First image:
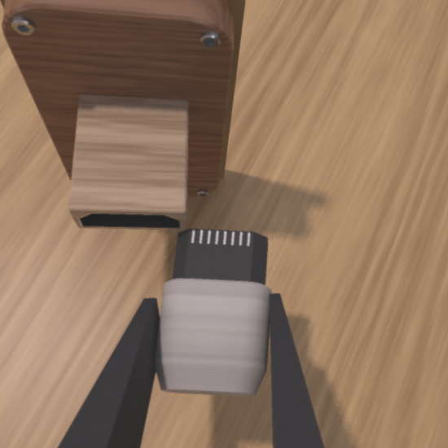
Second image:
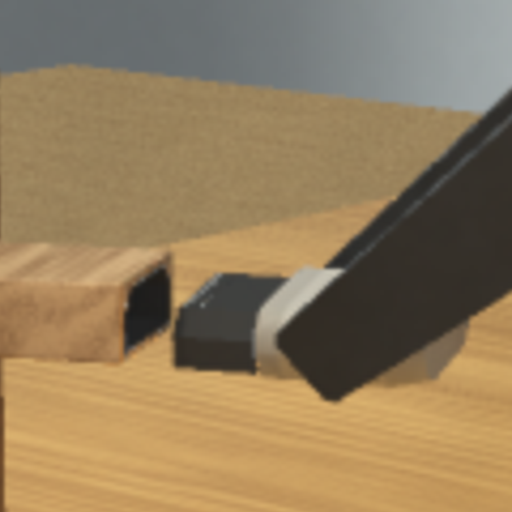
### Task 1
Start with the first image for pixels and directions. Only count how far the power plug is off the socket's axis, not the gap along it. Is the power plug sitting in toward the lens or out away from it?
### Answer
out
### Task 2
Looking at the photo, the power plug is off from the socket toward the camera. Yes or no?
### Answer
No
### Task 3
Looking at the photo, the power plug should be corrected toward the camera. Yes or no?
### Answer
Yes
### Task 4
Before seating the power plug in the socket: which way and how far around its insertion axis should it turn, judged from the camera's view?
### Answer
clockwise 8°
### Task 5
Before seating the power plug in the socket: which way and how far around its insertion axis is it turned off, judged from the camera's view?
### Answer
counterclockwise 8°
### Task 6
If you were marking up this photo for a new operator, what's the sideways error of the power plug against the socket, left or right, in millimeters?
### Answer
Right, 23.4 mm
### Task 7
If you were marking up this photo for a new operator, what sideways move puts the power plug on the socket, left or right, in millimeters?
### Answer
Left, 23.4 mm
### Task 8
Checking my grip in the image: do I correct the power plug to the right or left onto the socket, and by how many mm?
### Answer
Left, 23.4 mm
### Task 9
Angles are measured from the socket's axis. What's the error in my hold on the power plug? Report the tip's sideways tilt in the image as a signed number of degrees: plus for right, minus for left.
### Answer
5°
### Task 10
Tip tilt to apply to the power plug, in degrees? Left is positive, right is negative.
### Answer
+5°
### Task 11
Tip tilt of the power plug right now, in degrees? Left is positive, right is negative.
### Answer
-5°
